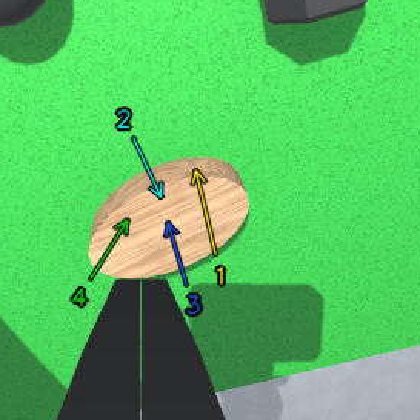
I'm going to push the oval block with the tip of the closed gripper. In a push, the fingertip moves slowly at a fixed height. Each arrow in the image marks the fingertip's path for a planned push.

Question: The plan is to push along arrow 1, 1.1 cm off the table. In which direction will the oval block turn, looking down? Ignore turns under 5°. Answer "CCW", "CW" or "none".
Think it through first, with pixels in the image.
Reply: The push goes from [215, 254] to [196, 170].
In the image, it goes mostly up.
The center of mass is at [166, 218]. Projected to the push's height, it's at [165, 214].
The push's line passes right of the center of mass.
Pushing up, right of the center of mass, turns it counterclockwise.
Answer: CCW
